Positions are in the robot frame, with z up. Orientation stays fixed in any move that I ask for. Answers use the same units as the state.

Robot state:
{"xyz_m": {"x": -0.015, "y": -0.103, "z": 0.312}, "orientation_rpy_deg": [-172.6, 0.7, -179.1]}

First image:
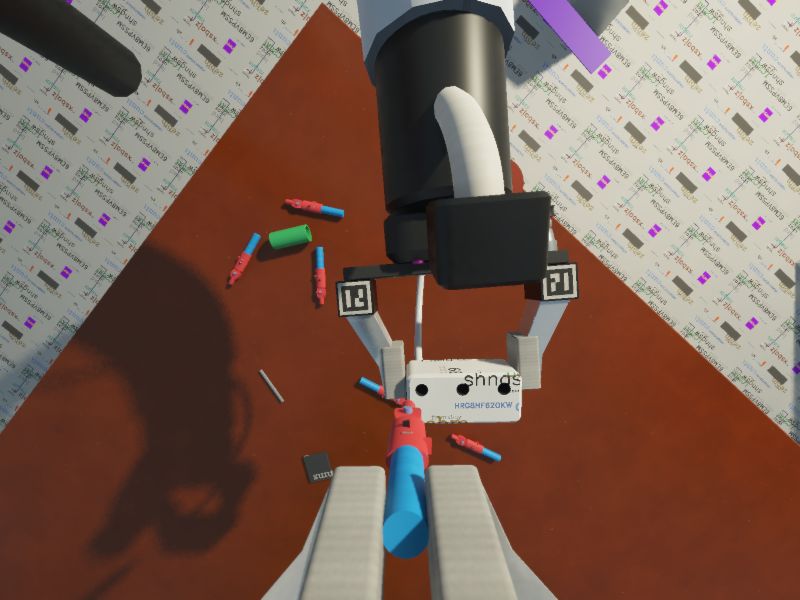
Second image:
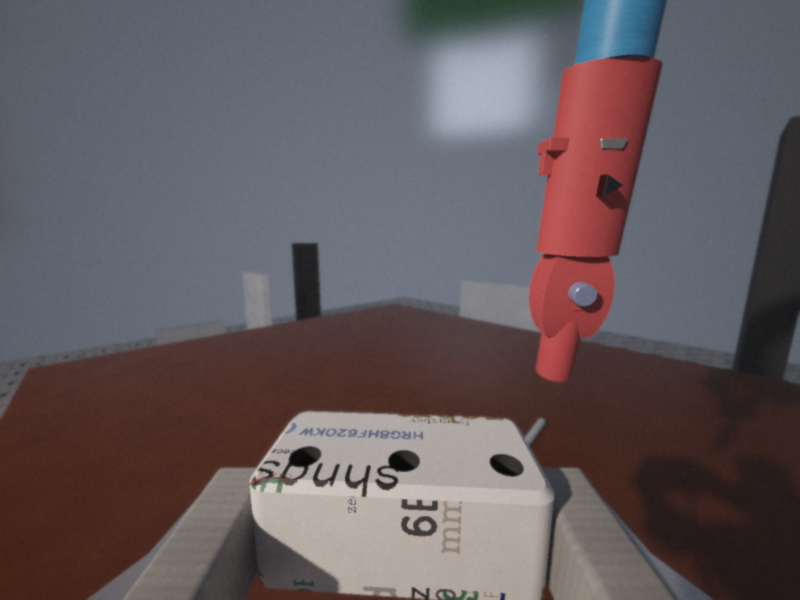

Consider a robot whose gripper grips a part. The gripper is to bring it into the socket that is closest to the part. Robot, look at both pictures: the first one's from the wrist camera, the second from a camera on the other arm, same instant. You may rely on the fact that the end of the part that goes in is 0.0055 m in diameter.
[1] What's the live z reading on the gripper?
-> 0.312 m
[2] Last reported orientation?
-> [-172.6, 0.7, -179.1]
